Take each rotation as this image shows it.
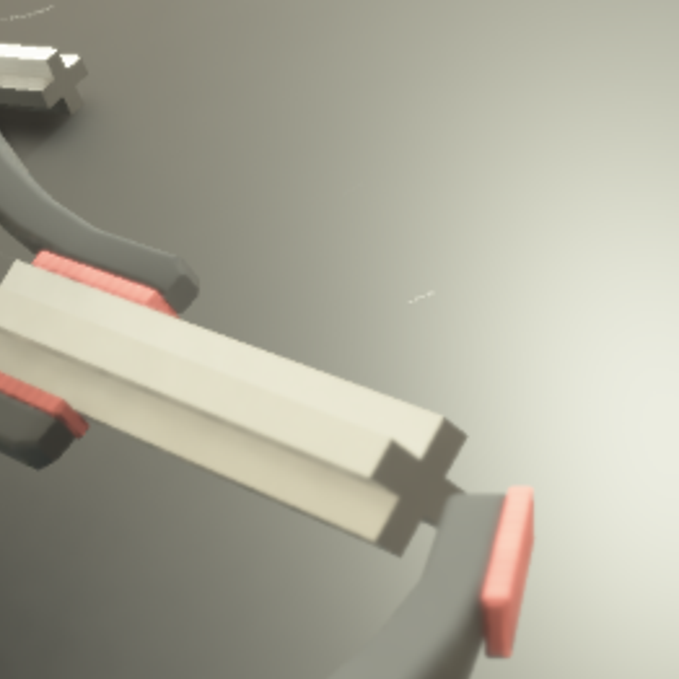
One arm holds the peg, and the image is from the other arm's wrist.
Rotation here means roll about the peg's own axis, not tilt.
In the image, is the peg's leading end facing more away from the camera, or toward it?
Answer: toward

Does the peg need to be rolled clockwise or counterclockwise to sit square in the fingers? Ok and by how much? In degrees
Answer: 12° clockwise
